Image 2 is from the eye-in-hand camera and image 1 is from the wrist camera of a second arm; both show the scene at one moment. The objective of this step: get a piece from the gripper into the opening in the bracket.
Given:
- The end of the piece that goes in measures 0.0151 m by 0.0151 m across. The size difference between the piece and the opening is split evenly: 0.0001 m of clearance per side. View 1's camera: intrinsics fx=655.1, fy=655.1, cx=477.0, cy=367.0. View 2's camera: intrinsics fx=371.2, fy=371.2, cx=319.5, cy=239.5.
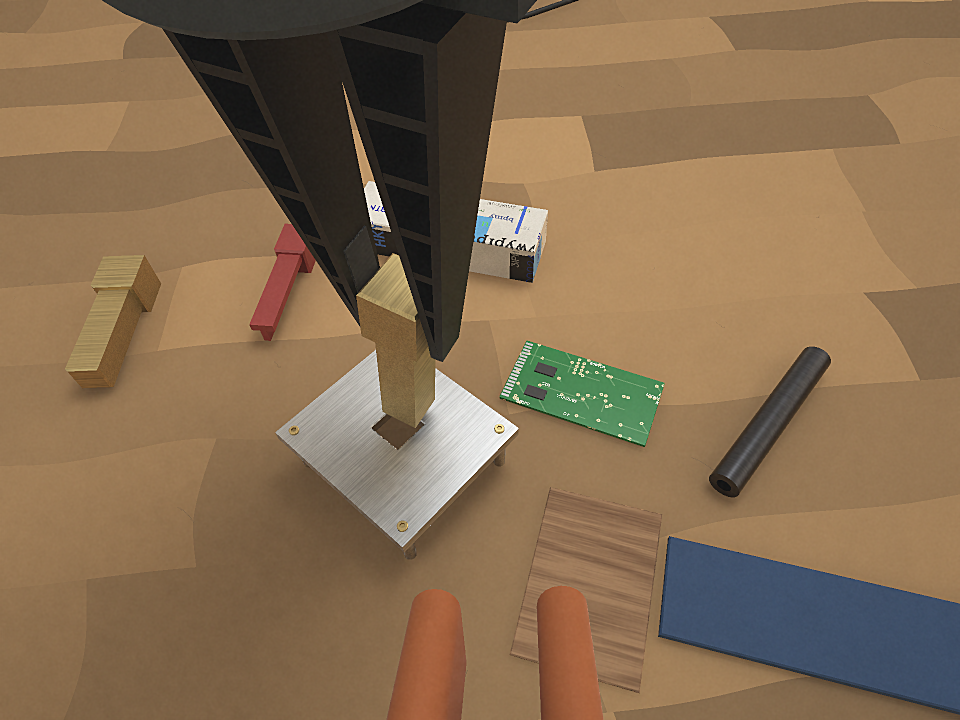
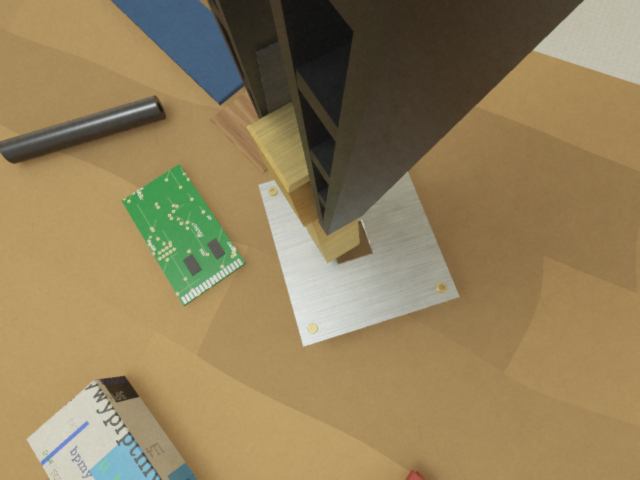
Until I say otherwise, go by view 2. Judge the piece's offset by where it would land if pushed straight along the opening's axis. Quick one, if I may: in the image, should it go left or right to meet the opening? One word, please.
right
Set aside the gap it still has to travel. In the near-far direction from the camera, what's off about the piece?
It's too near the camera.
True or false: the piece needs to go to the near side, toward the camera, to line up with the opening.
False
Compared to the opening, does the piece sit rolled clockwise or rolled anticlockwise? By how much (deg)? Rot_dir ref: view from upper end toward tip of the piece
Anticlockwise, 14°
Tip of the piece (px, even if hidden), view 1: x=408, y=406
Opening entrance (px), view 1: x=397, y=425
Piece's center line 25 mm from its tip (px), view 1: x=407, y=370
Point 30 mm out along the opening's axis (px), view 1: x=387, y=382
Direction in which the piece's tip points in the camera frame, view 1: [-0.06, 0.58, 0.81]
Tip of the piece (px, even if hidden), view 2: x=333, y=239
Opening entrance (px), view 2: x=349, y=241
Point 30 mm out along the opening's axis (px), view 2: x=351, y=217
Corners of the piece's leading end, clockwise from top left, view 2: x=311, y=234, x=339, y=218, x=356, y=243, x=328, y=261
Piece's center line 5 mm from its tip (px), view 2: x=332, y=235
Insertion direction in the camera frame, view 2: [0.06, 0.28, 0.96]
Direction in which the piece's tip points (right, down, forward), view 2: [0.12, 0.34, 0.93]
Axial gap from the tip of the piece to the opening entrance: 7 mm
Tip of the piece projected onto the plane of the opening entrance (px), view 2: x=334, y=244
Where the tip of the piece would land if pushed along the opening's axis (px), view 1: x=410, y=416
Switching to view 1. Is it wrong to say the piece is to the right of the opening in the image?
No
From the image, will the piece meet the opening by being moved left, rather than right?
Yes
